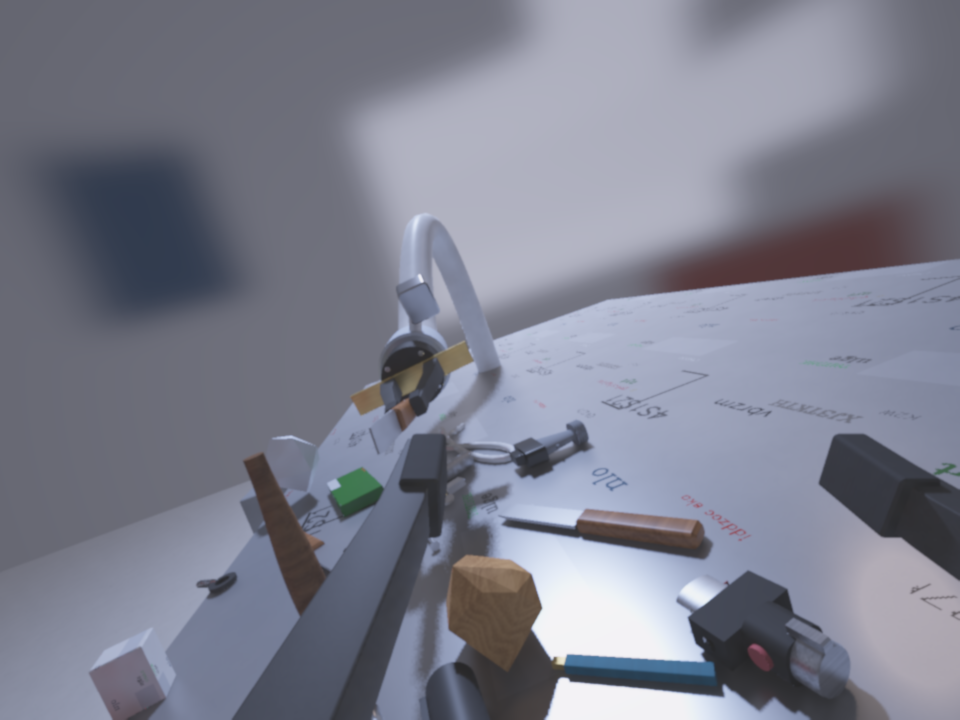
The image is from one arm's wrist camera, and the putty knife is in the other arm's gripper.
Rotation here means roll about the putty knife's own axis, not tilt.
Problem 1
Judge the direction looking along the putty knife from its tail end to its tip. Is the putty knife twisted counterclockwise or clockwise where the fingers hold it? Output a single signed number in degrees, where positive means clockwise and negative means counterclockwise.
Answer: -7

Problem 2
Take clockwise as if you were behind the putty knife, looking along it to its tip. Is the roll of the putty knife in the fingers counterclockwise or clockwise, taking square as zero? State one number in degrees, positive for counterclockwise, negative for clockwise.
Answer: +7

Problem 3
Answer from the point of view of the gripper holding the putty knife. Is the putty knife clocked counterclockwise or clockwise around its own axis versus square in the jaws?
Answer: counterclockwise
